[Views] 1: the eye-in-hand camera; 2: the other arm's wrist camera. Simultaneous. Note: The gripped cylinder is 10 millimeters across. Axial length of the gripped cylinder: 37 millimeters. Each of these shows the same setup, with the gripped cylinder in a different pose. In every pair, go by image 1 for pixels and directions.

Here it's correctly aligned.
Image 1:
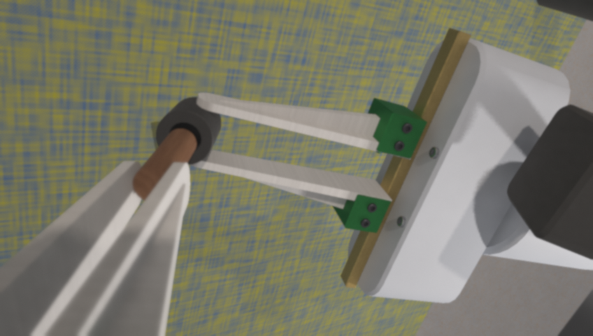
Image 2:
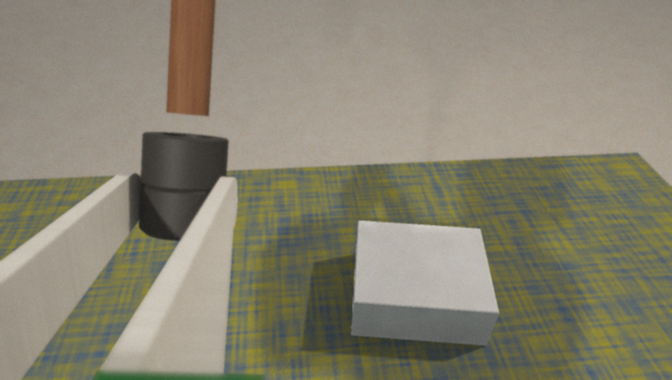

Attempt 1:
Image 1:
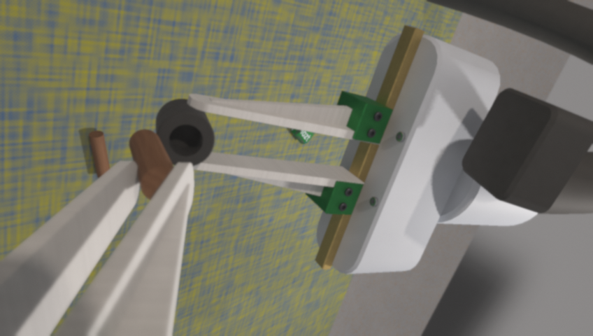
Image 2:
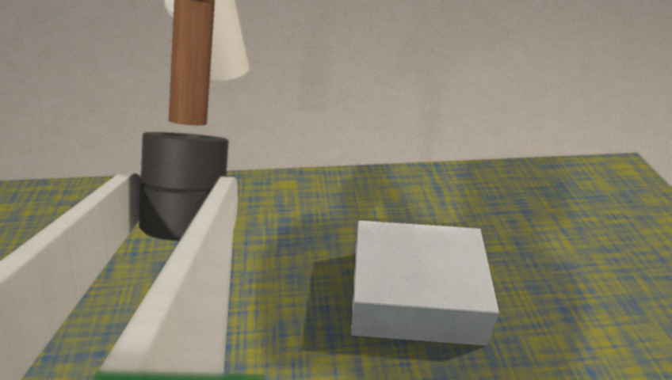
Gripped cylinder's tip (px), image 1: (144, 143)
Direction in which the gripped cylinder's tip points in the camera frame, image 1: [-0.41, -0.34, 0.85]
